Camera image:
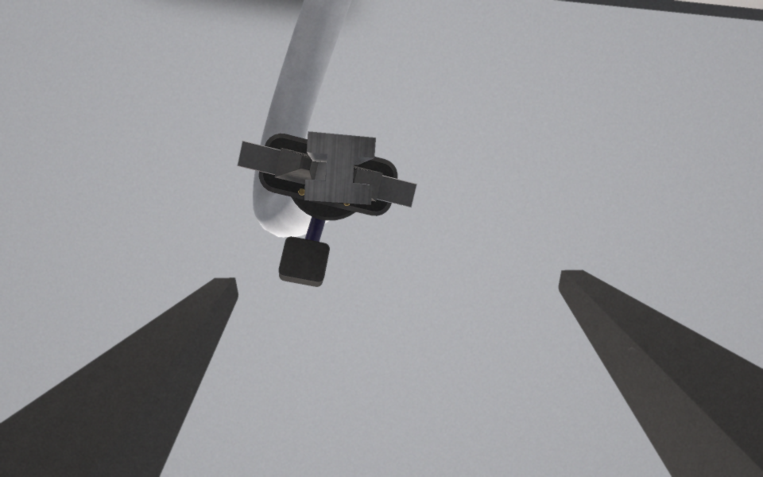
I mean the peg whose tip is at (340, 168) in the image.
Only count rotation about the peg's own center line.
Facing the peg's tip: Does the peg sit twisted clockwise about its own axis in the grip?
no

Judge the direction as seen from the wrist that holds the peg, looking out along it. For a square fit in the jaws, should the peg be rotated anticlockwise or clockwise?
anticlockwise
